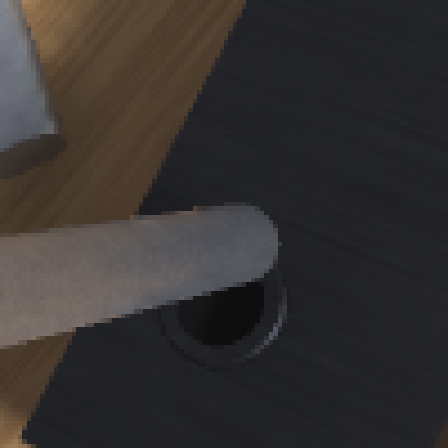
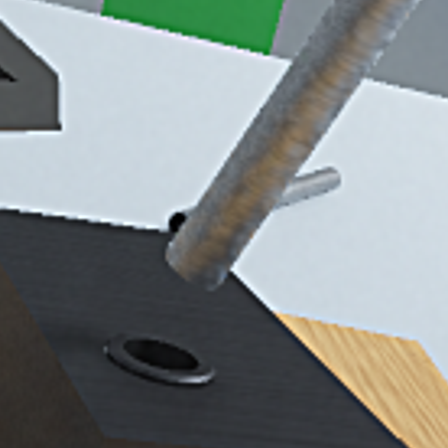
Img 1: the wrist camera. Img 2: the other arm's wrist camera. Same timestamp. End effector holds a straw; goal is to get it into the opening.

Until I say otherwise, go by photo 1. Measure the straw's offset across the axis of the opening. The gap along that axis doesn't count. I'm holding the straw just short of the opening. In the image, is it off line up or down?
up
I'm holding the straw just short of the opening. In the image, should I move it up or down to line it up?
down
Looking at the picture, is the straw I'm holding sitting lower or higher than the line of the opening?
higher
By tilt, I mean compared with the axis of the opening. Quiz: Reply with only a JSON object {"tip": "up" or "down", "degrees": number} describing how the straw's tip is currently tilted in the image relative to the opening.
{"tip": "up", "degrees": 20}
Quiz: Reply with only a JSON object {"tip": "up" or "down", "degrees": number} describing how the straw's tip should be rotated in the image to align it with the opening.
{"tip": "down", "degrees": 20}
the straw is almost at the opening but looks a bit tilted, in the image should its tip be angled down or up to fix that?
its tip should be angled down.
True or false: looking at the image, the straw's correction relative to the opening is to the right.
False
